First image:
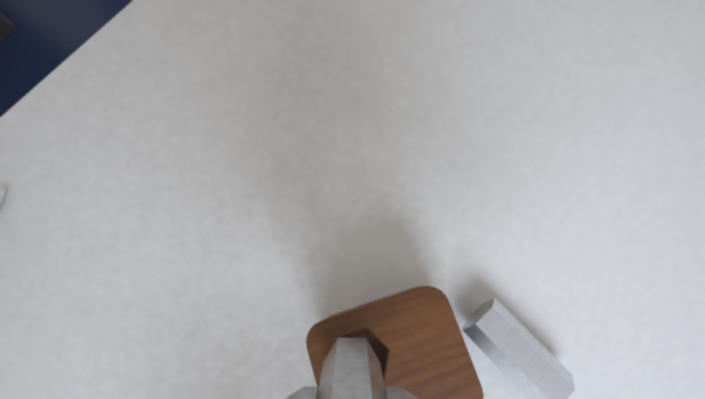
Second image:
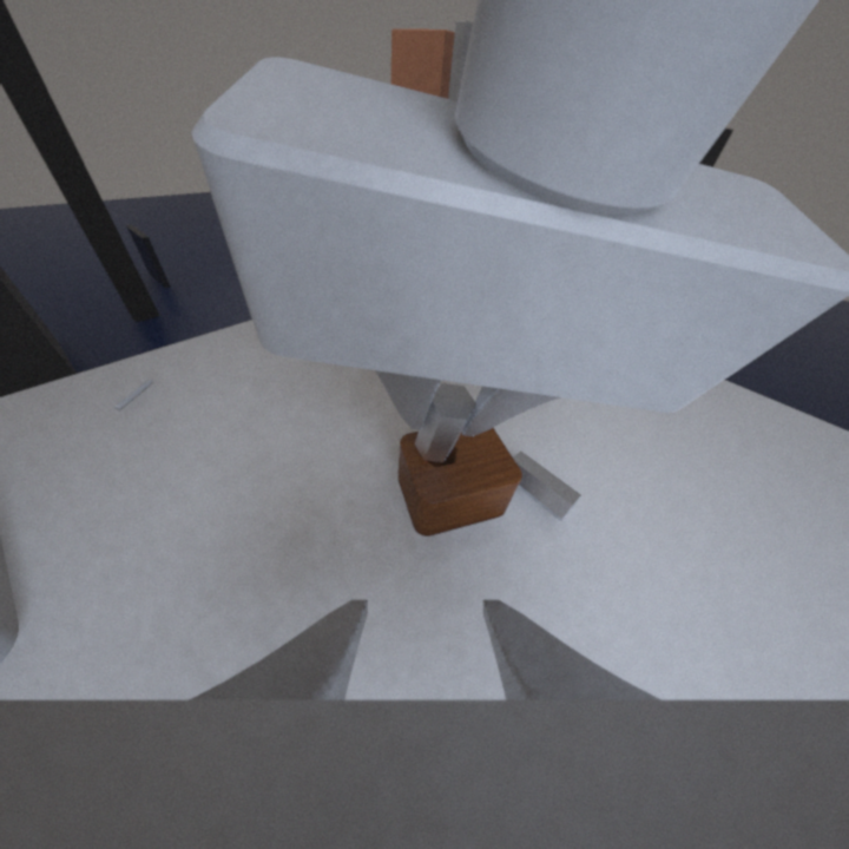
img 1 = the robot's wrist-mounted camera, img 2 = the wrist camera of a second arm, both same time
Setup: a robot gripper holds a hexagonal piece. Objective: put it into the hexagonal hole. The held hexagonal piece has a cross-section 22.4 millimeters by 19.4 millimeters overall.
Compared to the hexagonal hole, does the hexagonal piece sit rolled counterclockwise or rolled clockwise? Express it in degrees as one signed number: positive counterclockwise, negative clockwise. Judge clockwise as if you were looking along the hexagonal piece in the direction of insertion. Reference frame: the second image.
-19
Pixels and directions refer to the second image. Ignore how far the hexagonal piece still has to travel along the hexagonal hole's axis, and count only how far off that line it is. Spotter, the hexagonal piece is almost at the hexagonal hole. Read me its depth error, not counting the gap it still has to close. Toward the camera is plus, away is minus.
+1.0 mm
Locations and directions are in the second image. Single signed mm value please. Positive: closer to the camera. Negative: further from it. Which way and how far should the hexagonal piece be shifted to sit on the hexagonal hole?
-1.0
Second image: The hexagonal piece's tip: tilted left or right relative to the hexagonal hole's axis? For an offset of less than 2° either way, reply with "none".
Left
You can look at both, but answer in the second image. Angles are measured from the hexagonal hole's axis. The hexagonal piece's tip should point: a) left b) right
b
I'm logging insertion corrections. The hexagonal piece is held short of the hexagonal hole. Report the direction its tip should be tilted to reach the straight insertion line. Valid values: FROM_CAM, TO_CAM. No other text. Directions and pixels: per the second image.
TO_CAM
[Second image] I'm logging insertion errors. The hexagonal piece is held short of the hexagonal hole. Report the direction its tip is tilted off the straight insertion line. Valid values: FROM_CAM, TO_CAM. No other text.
FROM_CAM
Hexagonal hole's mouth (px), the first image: (361, 358)
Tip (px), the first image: (351, 362)
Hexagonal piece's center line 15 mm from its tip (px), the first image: (351, 381)
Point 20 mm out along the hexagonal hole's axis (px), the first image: (358, 369)
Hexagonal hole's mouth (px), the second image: (439, 451)
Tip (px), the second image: (433, 446)
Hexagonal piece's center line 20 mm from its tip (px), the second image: (441, 428)
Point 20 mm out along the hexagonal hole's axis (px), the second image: (443, 427)
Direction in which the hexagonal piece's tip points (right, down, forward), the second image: [-0.18, 0.52, 0.84]
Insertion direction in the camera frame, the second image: [-0.09, 0.71, 0.70]
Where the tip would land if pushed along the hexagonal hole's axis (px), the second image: (433, 451)
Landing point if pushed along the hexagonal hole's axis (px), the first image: (352, 359)
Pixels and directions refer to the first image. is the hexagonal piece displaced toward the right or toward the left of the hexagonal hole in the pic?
toward the left
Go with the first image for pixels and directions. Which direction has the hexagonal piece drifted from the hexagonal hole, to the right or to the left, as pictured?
It has drifted to the left.
